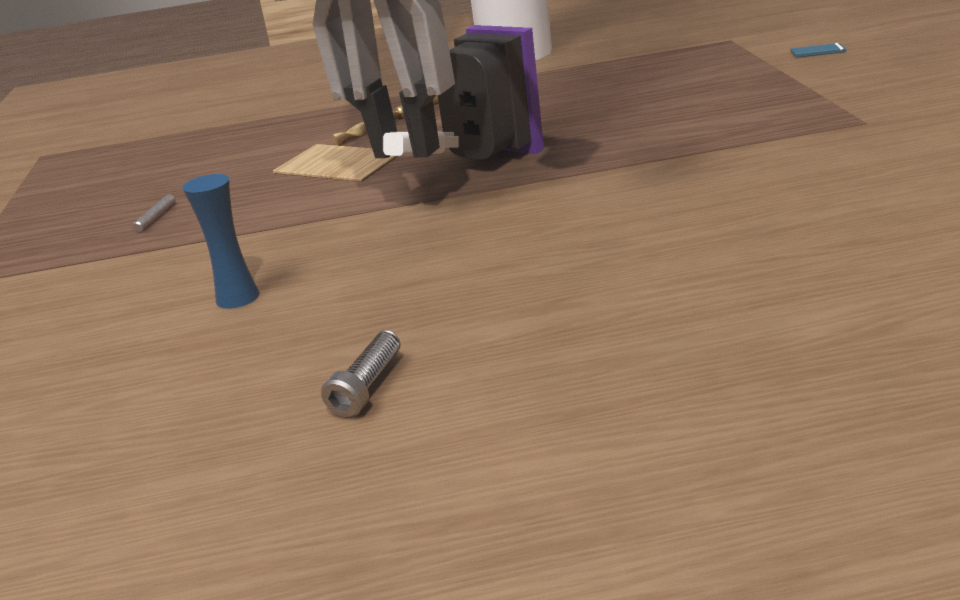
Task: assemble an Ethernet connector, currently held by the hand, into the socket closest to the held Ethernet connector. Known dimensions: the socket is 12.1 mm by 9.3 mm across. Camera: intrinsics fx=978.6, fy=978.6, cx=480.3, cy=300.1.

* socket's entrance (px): (471, 129)
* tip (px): (450, 141)
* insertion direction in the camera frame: [0.57, -0.46, 0.68]
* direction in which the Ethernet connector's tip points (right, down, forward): [0.58, -0.16, 0.80]
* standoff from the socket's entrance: 21.7 mm
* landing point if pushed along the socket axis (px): (471, 128)
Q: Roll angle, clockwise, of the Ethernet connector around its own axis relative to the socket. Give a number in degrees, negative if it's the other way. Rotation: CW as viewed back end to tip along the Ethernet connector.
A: -4
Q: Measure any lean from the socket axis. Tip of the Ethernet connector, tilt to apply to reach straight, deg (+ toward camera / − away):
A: 10°
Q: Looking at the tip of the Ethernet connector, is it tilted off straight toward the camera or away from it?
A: Away
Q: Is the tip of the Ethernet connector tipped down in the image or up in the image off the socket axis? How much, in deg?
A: down, 16°
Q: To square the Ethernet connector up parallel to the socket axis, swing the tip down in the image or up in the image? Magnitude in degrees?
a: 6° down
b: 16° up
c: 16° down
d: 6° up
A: b
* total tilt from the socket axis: 19°
